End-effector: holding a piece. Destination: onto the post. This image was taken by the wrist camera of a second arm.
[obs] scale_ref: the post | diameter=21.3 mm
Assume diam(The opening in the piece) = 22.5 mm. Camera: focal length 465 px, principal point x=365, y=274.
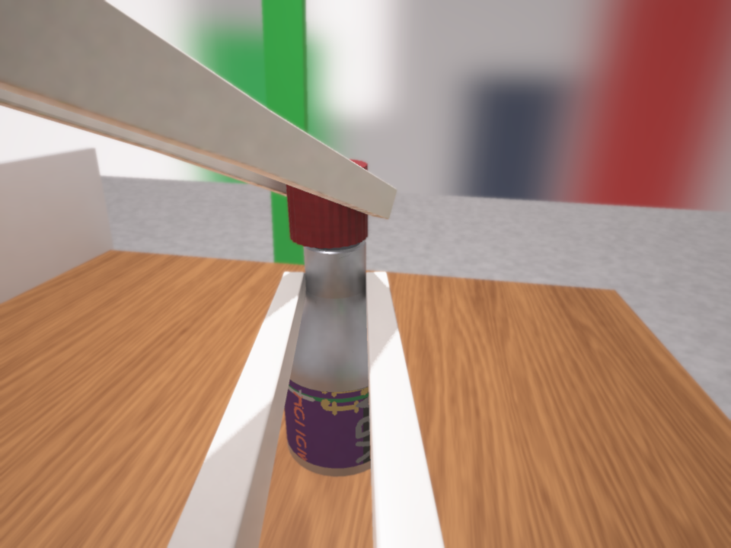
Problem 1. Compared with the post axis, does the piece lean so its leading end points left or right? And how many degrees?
0°
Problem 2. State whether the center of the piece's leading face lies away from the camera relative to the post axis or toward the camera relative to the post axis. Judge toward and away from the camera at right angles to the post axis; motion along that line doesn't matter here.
Toward
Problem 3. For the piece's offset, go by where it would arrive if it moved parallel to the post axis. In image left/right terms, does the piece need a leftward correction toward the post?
No
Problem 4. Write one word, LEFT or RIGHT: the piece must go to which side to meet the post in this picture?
RIGHT
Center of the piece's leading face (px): x=329, y=235
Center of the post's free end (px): x=334, y=241
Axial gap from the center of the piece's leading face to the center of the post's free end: 2.9 mm
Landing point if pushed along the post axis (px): x=329, y=243
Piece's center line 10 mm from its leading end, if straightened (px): x=328, y=206
